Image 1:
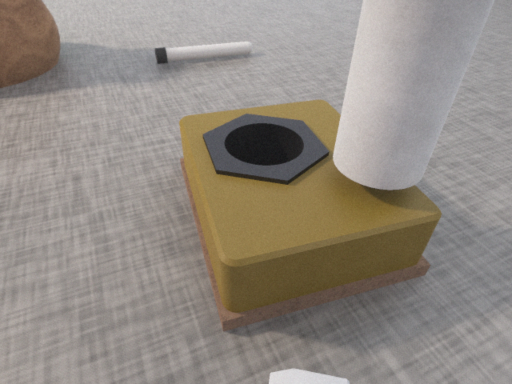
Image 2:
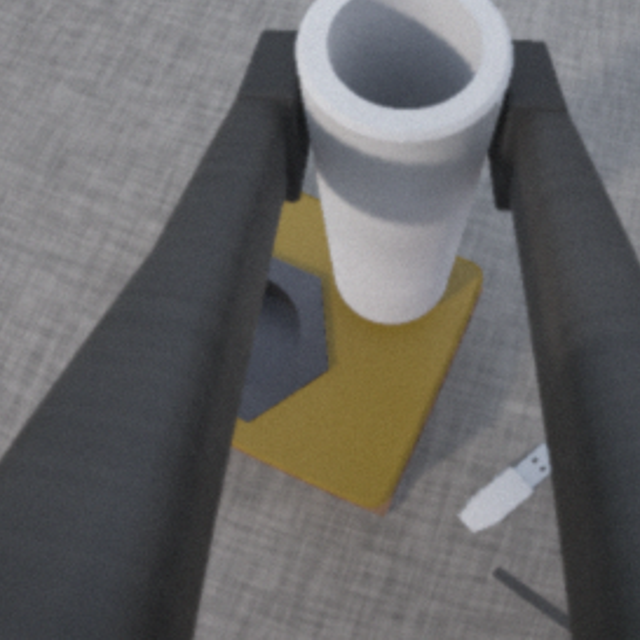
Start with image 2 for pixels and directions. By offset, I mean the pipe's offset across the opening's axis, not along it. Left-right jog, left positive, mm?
44 mm
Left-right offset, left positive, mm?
-44 mm
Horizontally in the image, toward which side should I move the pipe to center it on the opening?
The left.
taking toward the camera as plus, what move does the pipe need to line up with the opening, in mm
+3 mm
